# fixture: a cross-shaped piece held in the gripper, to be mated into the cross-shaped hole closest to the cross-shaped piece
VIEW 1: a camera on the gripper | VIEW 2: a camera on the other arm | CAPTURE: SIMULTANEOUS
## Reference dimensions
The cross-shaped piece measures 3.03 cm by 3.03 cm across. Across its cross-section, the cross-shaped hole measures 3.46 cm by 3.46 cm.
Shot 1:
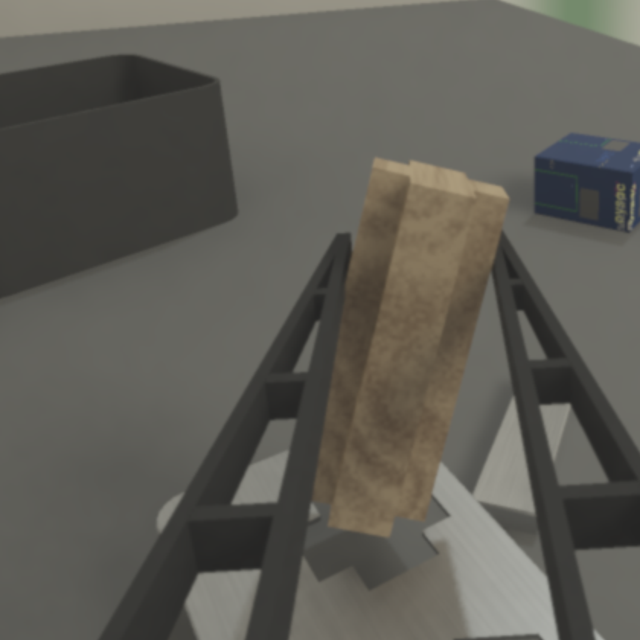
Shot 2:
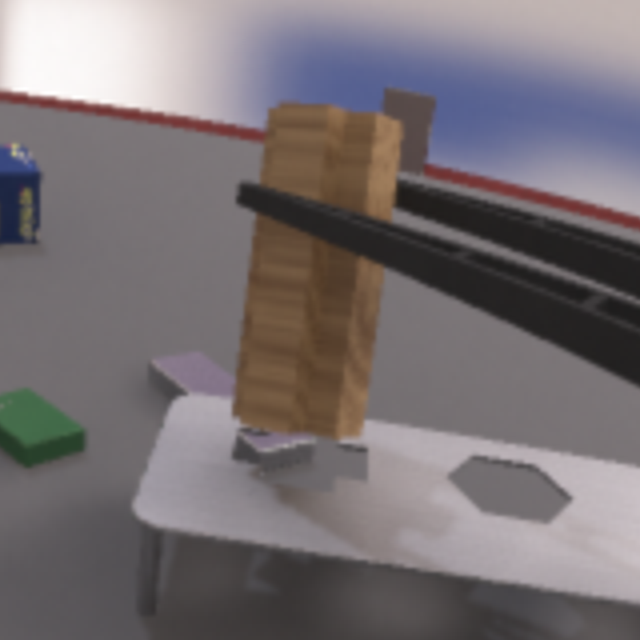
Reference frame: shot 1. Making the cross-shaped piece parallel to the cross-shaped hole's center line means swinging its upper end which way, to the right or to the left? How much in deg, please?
Left, 17.4 degrees

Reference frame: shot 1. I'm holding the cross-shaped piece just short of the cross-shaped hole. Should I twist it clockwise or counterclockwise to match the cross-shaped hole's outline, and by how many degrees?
Counterclockwise, 29.9 degrees.

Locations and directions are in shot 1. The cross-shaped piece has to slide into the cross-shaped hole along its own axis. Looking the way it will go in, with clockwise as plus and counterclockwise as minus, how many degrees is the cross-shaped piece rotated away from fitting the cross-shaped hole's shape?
+29.9°

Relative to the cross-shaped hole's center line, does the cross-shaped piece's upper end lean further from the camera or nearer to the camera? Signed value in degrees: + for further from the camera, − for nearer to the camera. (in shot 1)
8.8

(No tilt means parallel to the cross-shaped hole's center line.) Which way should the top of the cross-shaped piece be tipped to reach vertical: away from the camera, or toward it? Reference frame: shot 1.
toward

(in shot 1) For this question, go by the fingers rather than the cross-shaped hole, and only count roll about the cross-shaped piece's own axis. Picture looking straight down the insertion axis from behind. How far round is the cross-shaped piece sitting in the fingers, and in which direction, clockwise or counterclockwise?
1.6° counterclockwise

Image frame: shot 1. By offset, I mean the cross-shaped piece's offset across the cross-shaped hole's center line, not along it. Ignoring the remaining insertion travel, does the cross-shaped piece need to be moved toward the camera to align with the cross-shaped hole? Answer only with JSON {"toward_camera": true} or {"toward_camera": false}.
{"toward_camera": true}

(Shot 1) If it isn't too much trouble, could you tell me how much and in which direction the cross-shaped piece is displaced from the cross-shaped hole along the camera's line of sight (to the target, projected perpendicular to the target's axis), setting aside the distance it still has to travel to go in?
2 mm away from the camera
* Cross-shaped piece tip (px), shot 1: [362, 492]
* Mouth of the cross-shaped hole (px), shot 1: [370, 523]
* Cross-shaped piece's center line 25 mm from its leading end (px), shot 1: [385, 397]
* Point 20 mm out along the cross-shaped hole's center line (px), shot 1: [364, 456]
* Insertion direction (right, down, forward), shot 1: [0.03, 0.93, 0.36]
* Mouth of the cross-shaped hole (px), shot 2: [301, 453]
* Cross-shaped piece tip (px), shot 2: [296, 426]
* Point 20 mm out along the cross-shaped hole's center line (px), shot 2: [312, 383]
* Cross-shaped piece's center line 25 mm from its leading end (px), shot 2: [308, 328]
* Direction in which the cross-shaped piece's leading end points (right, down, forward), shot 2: [-0.11, 0.96, 0.26]
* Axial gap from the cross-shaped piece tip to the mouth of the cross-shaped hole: 8 mm
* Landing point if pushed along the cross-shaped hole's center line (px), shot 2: [292, 452]
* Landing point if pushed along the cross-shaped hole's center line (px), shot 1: [364, 517]
